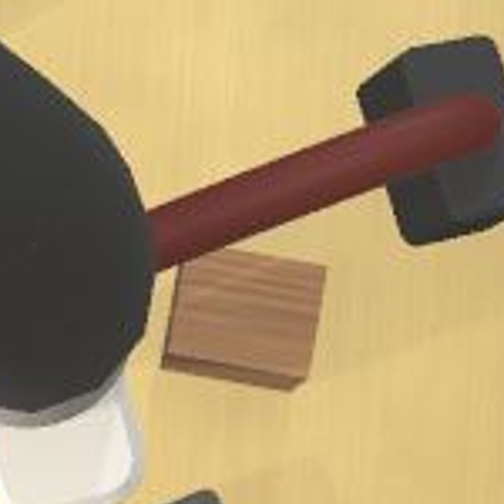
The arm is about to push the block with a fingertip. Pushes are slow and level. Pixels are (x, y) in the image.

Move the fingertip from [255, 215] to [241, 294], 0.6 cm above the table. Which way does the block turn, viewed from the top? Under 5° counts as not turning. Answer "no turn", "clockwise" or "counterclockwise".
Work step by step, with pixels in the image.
In the image, it goes mostly down.
The center of mass is at [240, 319]. Projected to the push's height, it's at [235, 326].
The push's line passes through the center of mass.
Pushing down, through the center of mass, slides it with almost no turn.
Answer: no turn
